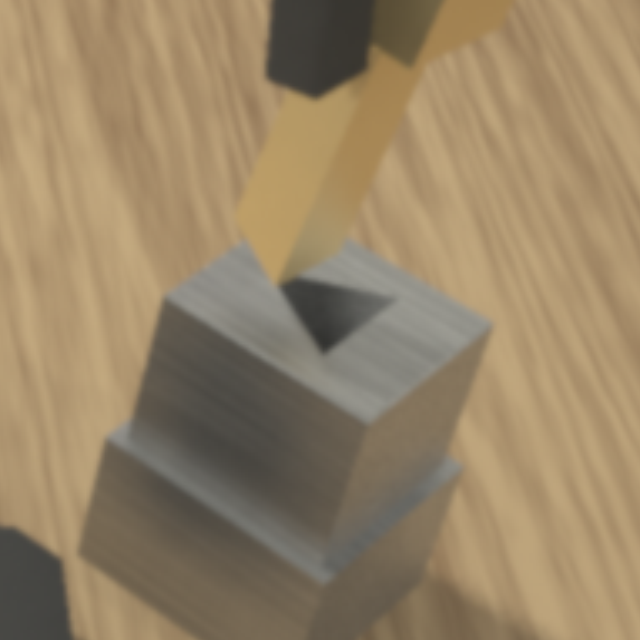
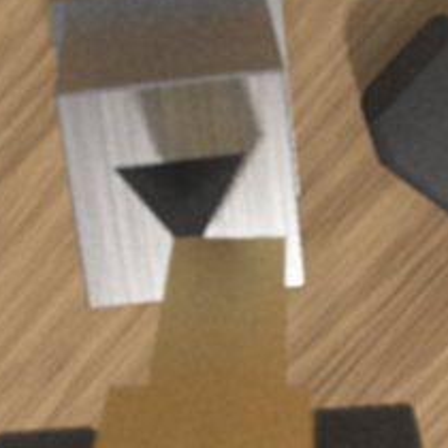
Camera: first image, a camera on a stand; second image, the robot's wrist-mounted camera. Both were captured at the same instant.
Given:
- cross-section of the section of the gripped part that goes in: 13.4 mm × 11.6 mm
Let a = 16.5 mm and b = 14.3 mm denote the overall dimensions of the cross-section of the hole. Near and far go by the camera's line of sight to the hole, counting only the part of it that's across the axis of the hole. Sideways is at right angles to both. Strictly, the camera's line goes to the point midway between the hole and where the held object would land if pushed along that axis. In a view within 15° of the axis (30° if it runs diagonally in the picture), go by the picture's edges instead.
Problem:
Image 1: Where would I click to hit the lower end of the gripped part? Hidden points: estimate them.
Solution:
(282, 252)
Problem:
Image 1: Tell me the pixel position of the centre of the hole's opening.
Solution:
(329, 307)
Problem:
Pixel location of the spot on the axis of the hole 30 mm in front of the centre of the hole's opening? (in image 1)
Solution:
(389, 113)
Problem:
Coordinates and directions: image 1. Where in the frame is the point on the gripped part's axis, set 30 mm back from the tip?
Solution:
(372, 51)
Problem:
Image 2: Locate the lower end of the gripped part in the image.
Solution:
(231, 266)
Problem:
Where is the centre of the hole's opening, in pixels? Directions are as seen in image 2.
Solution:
(183, 194)
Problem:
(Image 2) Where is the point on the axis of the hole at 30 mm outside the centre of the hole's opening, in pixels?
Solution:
(194, 349)
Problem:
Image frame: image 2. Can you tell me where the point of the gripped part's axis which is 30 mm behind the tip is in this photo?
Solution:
(218, 428)
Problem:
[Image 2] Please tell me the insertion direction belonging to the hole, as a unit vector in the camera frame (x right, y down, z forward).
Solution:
[-0.02, -0.33, 0.94]
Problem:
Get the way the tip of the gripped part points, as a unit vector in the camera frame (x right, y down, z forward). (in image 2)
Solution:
[0.10, -0.27, 0.96]
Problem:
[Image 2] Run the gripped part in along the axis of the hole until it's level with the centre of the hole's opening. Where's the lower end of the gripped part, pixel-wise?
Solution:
(226, 230)
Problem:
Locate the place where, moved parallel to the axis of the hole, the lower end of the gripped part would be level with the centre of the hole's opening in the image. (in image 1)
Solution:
(268, 300)
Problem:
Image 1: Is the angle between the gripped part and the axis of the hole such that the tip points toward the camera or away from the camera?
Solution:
toward
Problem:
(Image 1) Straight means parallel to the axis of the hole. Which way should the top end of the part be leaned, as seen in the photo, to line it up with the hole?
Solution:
Left
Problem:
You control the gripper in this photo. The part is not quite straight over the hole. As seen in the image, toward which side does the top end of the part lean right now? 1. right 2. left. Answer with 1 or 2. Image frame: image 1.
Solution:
1
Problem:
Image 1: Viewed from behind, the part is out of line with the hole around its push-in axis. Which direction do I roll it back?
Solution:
Counterclockwise
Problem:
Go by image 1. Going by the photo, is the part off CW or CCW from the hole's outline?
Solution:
It's off 3° CW.
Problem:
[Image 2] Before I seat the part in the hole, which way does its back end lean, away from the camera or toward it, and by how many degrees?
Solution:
Toward the camera, by 4 degrees.
